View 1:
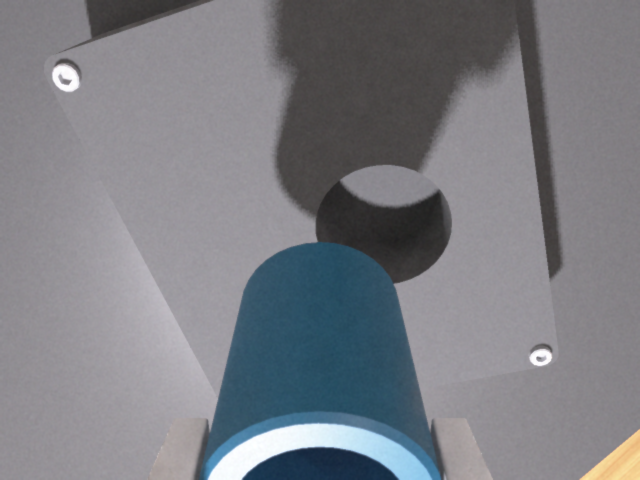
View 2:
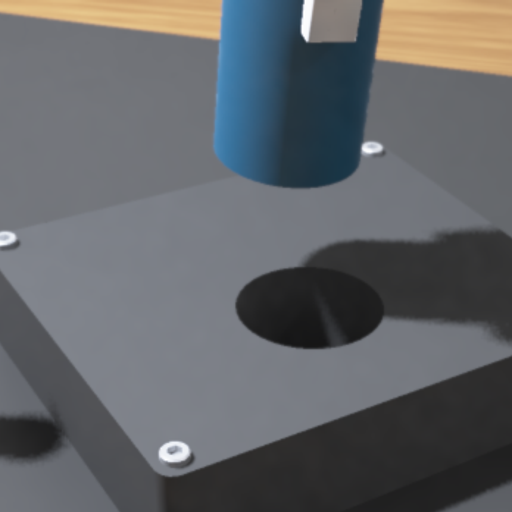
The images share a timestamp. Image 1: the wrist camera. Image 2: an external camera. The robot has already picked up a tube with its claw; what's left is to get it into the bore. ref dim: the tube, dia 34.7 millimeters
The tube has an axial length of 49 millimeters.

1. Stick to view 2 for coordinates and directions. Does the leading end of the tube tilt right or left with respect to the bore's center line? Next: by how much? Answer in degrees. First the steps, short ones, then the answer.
Leading end at (287, 150)
30 mm back along its center line: (300, 27)
If it were straight, that would be at (290, 25)
The difference has a component of 9.5 px right
At about 4.55 px/mm, that's 9.5 / 4.55 = 2.1 mm
Its tail end leans asin(2.1 / 30) = 4° that way, so its leading end points left
Answer: Left, 4°

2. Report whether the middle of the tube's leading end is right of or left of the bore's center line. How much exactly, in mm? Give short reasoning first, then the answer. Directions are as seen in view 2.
Leading end at (287, 150), bore at (309, 306)
Gap along the axis ≈ 34.3 mm
Pushed straight in, it lands at (284, 274)
Its miss has a component of 26.8 px left
Scale that way ≈ 4.0 px/mm
Offset = 26.8 / 4.0 = 6.7 mm
Answer: Left, 6.7 mm

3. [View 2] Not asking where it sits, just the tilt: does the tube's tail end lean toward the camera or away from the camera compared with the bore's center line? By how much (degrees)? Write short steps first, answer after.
If it were straight, the tube would be seen about 64° from end-on
It's seen about 62° from end-on
Its tail end leans 64 - 62 = 2° toward the camera, so its leading end points away from the camera
Answer: Toward, 2°

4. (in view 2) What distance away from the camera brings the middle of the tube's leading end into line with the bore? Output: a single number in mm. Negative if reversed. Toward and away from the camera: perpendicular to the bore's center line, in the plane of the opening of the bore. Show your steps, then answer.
View 2: leading end at (287, 150), bore at (309, 306)
View 1: leading end at (320, 313), bore at (383, 228)
Let g be the gap along the axis, d the offset away from view 2's camera, and s the offset to the right in view 2
s ≈ -6.7 mm
In view 2 it looks 36.3 mm out along the axis: 0.84 g + 0.55 d + 0.01 s = 36.3
In view 1 it looks -15.5 mm across the axis (right is positive): -0.92 d + 0.4 s = -15.5
Solving: g = 34.2 mm, d = 13.9 mm
Answer: -13.9
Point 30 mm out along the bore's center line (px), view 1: (389, 293)
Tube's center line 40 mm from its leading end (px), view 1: (320, 459)
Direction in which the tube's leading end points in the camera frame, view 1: [0.00, -0.44, 0.90]
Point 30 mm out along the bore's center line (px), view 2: (314, 196)
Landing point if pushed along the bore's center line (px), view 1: (326, 236)
